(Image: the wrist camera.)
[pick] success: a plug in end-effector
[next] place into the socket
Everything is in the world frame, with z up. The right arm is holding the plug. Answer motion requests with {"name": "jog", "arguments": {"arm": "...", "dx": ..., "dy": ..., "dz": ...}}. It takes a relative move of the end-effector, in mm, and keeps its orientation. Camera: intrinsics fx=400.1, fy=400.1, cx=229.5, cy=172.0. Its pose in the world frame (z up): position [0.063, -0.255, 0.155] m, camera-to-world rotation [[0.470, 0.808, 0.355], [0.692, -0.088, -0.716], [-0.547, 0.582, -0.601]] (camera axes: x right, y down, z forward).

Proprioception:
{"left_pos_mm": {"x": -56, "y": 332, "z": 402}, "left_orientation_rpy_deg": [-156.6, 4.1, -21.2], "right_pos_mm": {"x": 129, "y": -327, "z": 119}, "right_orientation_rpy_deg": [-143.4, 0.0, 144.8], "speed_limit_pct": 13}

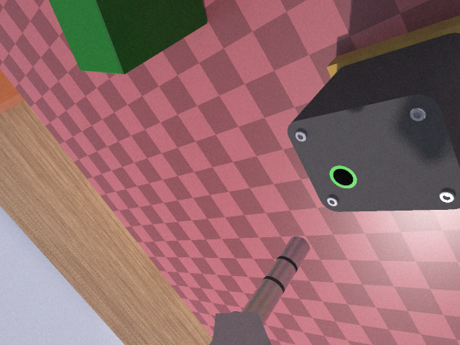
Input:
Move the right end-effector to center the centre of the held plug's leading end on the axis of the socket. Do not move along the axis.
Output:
{"name": "jog", "arguments": {"arm": "right", "dx": 0, "dy": 0, "dz": 0}}
